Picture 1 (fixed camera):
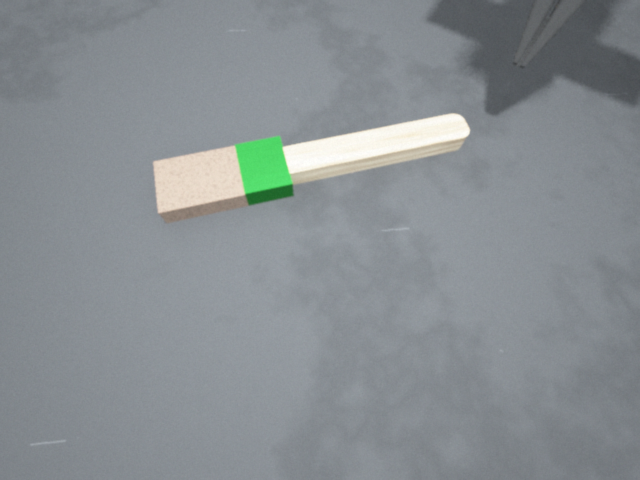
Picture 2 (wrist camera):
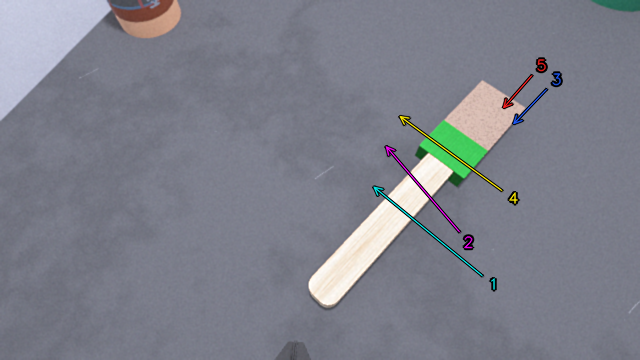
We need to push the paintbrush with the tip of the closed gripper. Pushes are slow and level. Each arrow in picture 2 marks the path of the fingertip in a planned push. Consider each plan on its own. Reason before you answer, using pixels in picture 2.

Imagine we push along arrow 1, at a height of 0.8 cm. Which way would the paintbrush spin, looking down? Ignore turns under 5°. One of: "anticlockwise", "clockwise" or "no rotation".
Center of mass: (431, 173)
Path: (482, 275) to (374, 187)
Looking along the push, its line passes 3.2 cm left of the center of mass.
Pushing on the left turns it clockwise.
Answer: clockwise

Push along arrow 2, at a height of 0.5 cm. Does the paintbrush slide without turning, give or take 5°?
Center of mass: (431, 173)
Path: (459, 231) to (386, 146)
Looking along the push, its line passes 1.1 cm left of the center of mass.
Pushing on the left turns it clockwise.
Answer: No
